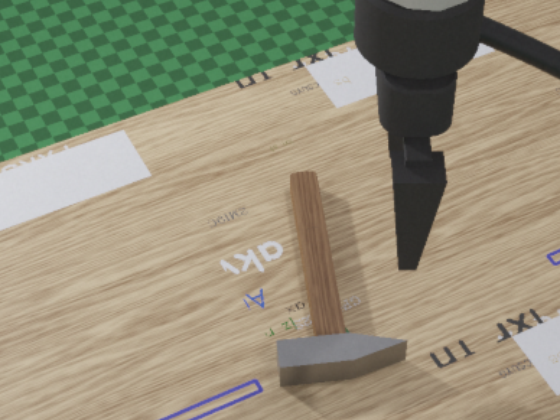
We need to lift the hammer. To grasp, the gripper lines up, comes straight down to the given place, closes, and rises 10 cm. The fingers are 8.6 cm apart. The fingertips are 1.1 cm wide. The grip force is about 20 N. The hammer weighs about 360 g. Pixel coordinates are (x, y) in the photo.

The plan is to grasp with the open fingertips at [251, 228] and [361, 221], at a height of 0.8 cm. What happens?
It swings in the fingers, since they grip too far from its center of mass.
